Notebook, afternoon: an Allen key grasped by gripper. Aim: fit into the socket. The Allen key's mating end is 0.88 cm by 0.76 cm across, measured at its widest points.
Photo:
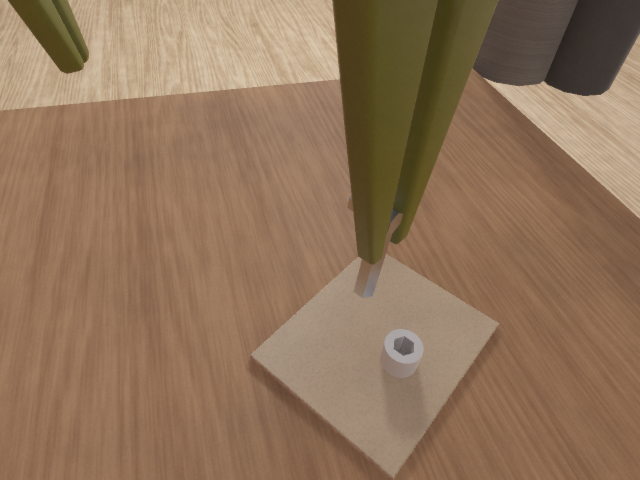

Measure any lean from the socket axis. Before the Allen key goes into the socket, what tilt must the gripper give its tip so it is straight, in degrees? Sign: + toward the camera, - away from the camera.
-6°
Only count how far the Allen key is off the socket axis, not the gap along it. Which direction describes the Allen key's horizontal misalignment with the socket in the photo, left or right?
Left
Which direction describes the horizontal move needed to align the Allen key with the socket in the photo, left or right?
Right
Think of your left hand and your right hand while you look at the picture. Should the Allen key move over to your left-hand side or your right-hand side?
It should move over to the right-hand side.
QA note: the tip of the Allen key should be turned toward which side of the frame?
Right
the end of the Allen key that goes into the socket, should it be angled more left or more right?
right
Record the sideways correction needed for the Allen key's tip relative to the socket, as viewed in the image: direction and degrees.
Right, 3°
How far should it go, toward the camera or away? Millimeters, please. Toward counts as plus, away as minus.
+8.7 mm
